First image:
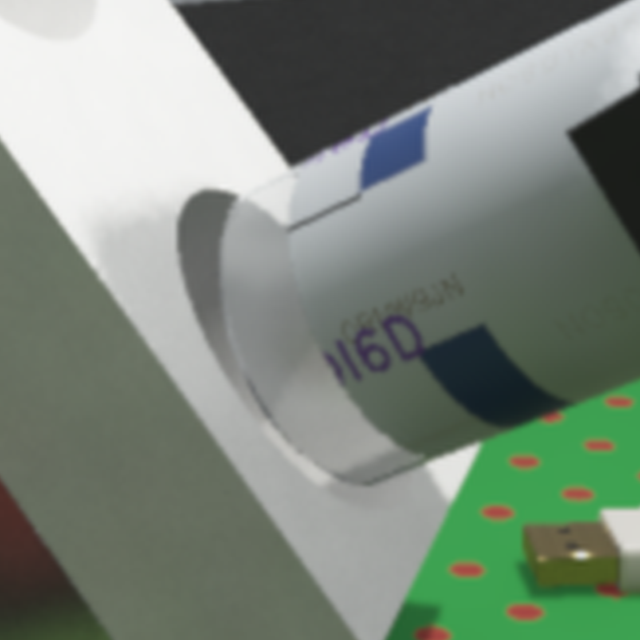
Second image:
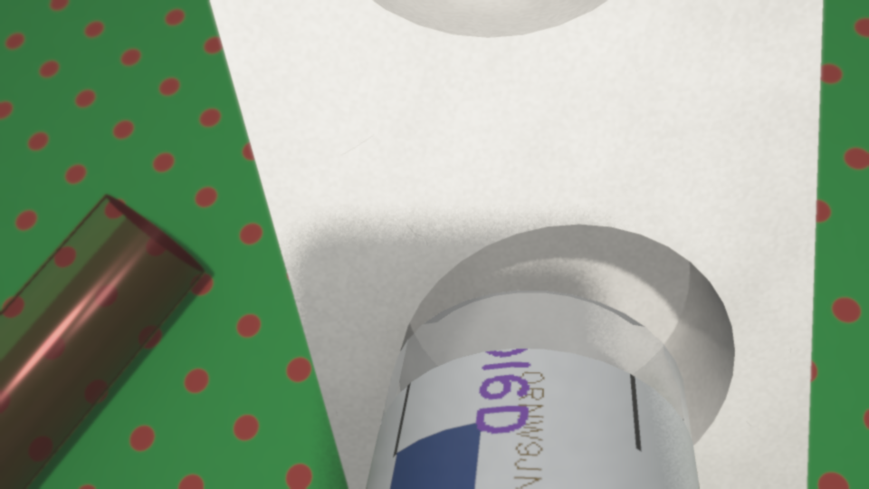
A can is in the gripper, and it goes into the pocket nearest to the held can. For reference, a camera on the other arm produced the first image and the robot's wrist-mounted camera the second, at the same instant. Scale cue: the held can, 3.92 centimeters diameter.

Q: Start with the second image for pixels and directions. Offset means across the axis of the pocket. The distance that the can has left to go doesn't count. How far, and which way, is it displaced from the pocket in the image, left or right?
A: 5 mm left

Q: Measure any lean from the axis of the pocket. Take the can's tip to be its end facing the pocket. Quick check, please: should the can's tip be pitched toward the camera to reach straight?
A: No

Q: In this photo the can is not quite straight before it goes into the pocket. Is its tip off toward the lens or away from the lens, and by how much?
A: Toward the lens, 7°

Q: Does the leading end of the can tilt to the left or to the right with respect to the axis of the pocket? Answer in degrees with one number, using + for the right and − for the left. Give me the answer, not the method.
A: 9

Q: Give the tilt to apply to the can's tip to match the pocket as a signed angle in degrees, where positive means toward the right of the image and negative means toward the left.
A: -9°
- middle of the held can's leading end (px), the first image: [308, 336]
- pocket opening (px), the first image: [297, 343]
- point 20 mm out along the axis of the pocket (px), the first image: [418, 260]
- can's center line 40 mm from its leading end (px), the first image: [577, 216]
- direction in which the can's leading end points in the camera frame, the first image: [-0.77, 0.45, 0.46]
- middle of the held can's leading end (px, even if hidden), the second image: [535, 392]
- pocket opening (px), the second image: [565, 374]
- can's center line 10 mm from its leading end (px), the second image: [533, 449]
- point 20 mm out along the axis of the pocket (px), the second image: [588, 473]
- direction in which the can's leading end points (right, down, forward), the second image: [0.12, -0.59, 0.80]
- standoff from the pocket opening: 4 mm
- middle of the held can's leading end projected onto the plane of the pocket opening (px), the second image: [532, 376]
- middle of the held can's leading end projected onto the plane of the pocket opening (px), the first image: [285, 351]

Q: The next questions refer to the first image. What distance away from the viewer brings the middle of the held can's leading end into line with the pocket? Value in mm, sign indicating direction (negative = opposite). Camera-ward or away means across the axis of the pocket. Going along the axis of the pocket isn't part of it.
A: 5

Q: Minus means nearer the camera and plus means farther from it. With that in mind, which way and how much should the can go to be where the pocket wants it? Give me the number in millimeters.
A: +5 mm

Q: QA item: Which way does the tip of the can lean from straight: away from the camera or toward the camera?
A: The tip leans 8° away from the camera.
